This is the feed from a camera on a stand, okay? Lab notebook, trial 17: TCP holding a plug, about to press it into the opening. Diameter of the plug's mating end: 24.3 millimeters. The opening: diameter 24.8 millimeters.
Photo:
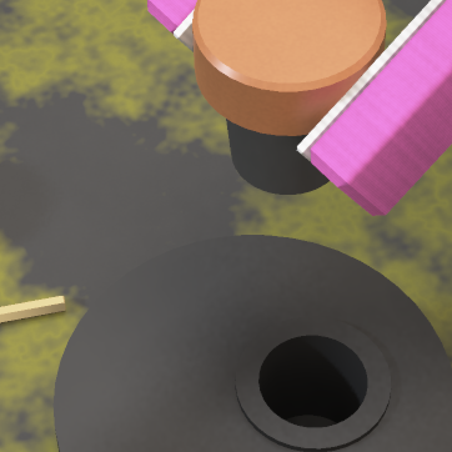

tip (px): (287, 150)
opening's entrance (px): (313, 380)
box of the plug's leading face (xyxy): [231, 108, 344, 194]
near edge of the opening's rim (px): (311, 427)
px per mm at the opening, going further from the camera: 3.7
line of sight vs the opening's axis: 32°
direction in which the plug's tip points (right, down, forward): [0.07, 0.63, 0.78]
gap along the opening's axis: 81.6 mm
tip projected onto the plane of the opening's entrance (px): (282, 378)
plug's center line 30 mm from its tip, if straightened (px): (290, 43)
